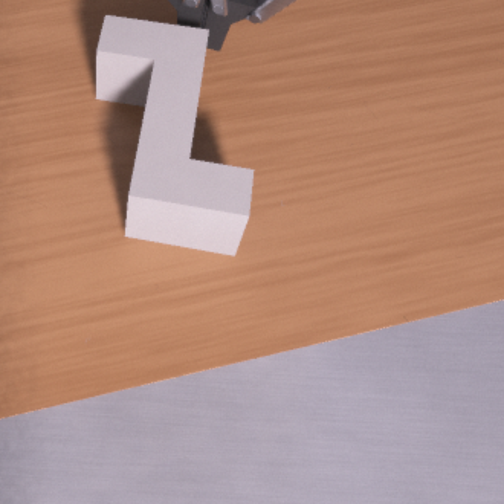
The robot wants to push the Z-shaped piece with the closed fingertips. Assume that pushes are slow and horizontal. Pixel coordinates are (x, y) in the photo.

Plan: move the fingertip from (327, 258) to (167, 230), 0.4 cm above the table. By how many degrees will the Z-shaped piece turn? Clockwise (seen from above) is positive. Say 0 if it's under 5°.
43
